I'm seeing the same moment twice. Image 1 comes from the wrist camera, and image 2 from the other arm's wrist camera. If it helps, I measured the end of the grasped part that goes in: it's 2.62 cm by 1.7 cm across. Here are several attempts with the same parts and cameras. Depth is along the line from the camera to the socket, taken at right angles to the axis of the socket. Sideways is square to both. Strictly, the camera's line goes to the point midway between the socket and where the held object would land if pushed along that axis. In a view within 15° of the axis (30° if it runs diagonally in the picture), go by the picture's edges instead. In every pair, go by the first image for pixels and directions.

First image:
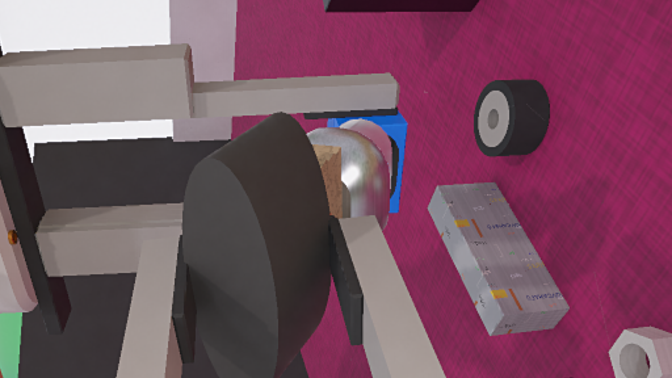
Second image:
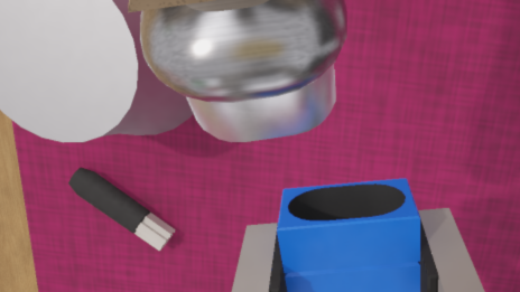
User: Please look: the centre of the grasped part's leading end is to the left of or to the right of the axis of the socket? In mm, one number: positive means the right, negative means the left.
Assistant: -1.2
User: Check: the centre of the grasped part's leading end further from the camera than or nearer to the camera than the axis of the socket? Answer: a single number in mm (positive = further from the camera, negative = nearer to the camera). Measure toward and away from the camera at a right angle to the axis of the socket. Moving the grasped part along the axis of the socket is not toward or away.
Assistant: -15.3
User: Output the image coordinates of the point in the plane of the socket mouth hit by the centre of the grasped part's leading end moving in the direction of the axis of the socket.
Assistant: (347, 133)

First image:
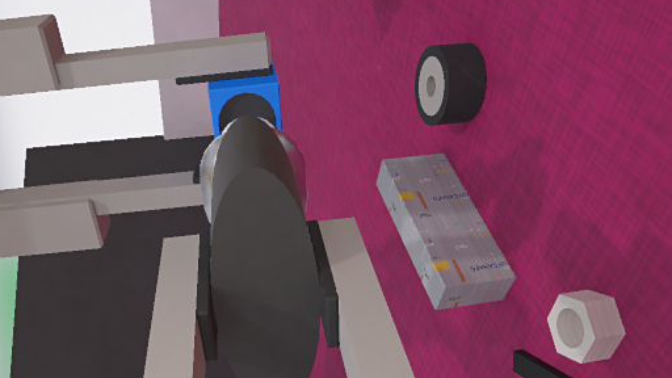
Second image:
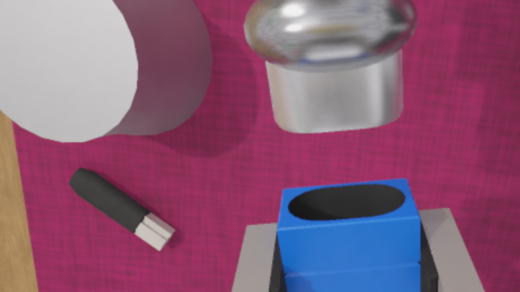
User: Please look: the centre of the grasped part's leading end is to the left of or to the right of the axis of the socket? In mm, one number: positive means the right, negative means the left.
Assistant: 0.0
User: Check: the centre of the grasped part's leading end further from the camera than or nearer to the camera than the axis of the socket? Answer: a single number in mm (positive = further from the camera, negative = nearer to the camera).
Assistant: 0.0
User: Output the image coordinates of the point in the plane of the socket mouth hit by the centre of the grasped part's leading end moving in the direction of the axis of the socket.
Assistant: (248, 136)

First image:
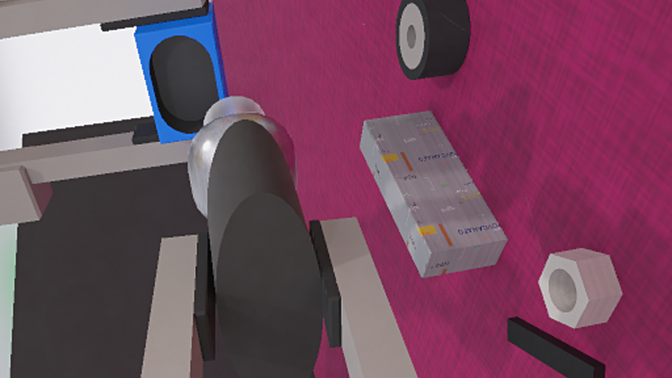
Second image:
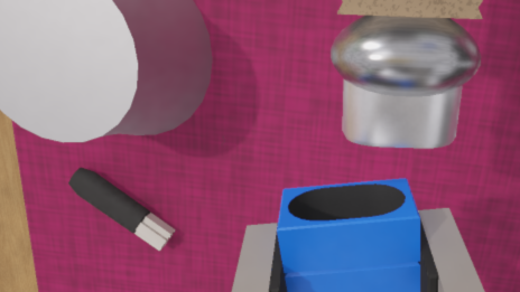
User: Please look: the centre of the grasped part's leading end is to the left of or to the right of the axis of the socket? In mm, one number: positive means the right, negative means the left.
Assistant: 14.4
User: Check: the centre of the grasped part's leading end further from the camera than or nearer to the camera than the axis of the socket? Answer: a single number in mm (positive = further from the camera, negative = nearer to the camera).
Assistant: 10.6
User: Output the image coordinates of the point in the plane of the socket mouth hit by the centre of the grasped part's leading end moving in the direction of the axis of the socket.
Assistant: (235, 127)

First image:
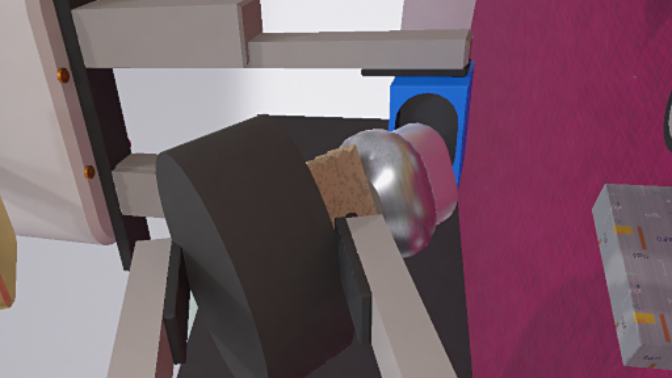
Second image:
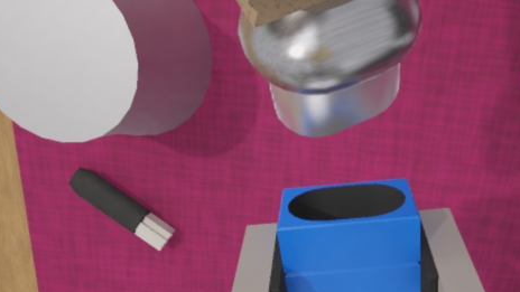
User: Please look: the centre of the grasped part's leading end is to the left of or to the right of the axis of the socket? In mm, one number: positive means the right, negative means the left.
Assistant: 2.8
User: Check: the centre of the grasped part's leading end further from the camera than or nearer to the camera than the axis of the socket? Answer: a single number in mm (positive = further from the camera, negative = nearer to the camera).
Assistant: -0.6
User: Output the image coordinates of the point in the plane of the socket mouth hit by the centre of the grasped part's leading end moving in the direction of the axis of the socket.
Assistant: (435, 140)
